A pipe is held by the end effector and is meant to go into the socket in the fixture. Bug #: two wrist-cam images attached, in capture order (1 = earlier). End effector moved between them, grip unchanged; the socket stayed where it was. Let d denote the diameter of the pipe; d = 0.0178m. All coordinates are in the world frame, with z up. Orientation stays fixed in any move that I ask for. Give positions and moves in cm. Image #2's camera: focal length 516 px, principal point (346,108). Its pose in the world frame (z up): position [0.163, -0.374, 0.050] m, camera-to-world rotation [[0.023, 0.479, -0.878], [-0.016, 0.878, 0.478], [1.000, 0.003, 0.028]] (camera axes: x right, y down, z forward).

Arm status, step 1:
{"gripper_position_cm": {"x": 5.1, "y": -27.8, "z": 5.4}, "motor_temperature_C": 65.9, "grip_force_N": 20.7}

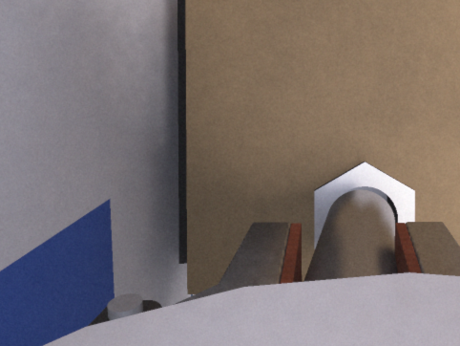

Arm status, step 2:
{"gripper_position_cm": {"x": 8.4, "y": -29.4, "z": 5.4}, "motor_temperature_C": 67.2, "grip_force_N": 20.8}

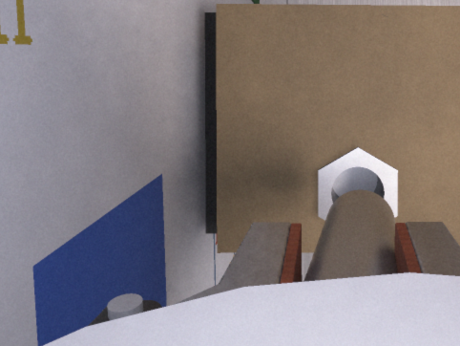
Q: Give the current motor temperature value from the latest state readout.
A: 67.2 C
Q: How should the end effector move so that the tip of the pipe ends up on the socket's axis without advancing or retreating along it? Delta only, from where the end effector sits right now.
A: {"x": 0.0, "y": 0.0, "z": 0.1}
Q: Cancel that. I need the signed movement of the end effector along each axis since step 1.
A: {"x": 3.3, "y": -1.6, "z": 0.0}
